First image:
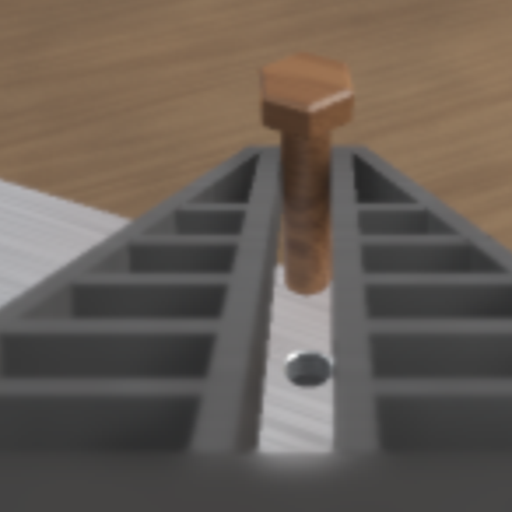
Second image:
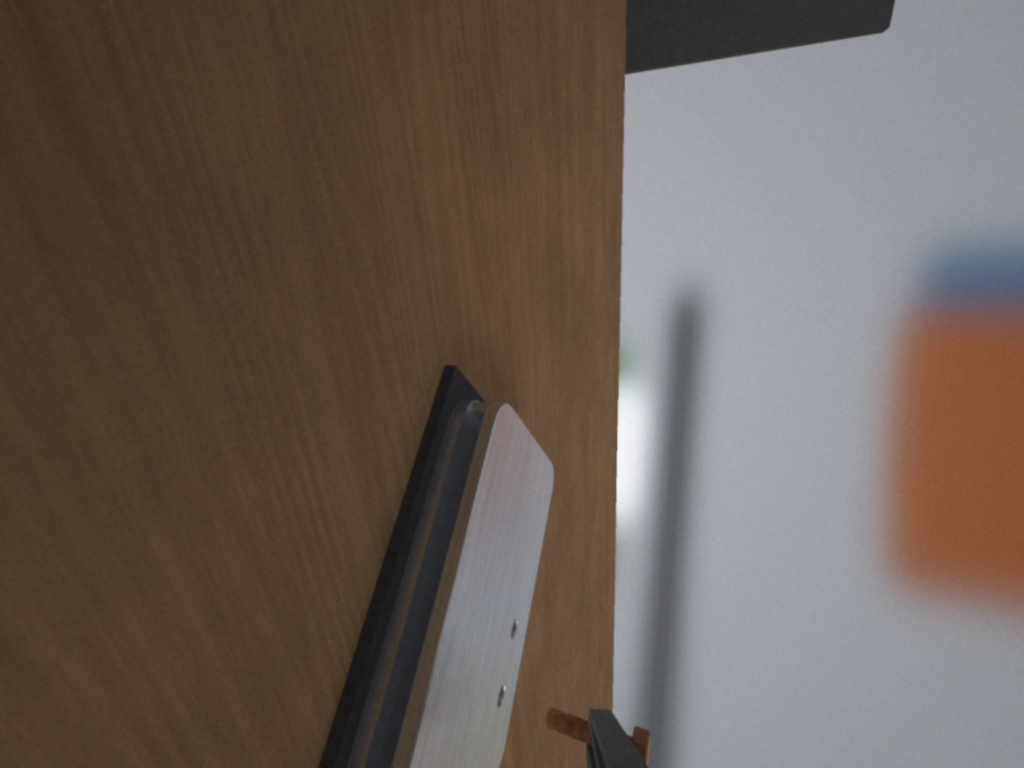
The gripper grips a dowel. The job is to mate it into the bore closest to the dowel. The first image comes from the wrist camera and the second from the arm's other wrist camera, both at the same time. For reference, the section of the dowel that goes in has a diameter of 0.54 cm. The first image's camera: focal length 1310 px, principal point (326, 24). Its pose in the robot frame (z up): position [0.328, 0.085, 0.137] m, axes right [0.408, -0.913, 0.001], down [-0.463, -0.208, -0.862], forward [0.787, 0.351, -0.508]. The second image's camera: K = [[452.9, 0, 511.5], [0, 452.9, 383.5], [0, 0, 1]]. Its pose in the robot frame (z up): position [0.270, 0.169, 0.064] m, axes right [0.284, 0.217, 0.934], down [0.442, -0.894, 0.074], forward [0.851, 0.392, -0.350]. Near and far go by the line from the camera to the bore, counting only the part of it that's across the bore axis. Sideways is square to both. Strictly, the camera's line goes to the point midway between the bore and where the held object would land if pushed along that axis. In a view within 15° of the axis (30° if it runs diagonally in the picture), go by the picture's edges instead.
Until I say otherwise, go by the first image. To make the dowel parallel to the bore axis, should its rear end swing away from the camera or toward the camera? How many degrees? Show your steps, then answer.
Leading end at (307, 283)
20 mm back along its center line: (306, 148)
If it were straight, that would be at (306, 144)
The difference has a component of 4.1 px toward the camera
At about 5.39 px/mm, that's 4.1 / 5.39 = 0.8 mm
Its rear end leans asin(0.8 / 20) = 2° that way, so its leading end points away from the camera
Answer: 2 degrees away

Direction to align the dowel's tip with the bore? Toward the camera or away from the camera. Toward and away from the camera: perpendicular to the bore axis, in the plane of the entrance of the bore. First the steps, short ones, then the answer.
The first image: leading end at (307, 283), bore at (308, 368)
The second image: leading end at (547, 717), bore at (501, 696)
Let g be the gap along the axis, d the offset away from the first image's camera, and s the offset to the right in the first image
s ≈ -0.1 mm
In the first image it looks 9.6 mm out along the axis: 0.7 g + 0.71 d = 9.6
In the second image it looks 14.8 mm out along the axis: 0.96 g + 0.21 d + 0.16 s = 14.8
Solving: g = 15.9 mm, d = -2.2 mm
Answer: Away

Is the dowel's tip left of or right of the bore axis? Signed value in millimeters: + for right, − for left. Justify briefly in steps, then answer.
Leading end at (307, 283), bore at (308, 368)
Gap along the axis ≈ 15.9 mm
Pushed straight in, it lands at (308, 381)
Its miss has a component of 0.6 px left
Scale that way ≈ 8.07 px/mm
Offset = 0.6 / 8.07 = 0.1 mm
Answer: -0.1
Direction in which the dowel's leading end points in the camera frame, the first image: [0.00, 0.84, 0.54]
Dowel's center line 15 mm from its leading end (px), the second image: (596, 735)
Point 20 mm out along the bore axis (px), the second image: (562, 716)
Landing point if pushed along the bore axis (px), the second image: (498, 700)

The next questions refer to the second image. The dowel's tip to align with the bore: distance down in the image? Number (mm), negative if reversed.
-1.2

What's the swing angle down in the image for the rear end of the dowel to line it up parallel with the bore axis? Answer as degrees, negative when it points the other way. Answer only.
-1

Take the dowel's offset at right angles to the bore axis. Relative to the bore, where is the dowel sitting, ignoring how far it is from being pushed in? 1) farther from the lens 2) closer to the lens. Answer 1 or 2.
2

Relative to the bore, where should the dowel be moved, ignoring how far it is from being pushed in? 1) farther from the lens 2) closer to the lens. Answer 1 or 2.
1
